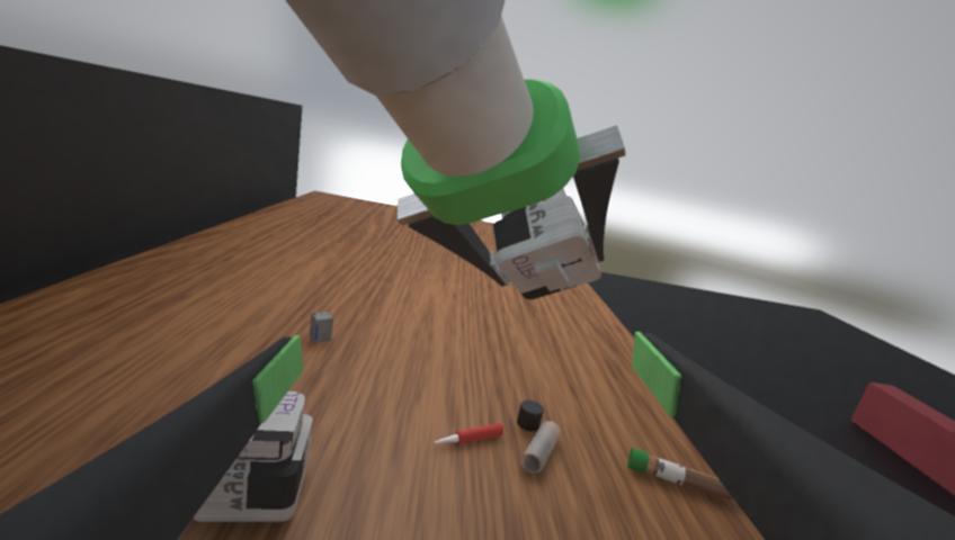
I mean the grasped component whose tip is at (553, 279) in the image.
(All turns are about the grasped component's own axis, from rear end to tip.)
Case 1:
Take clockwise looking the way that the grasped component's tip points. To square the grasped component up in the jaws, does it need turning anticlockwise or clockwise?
anticlockwise
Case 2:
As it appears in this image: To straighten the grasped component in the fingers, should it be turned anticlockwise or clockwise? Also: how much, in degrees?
clockwise, 4°
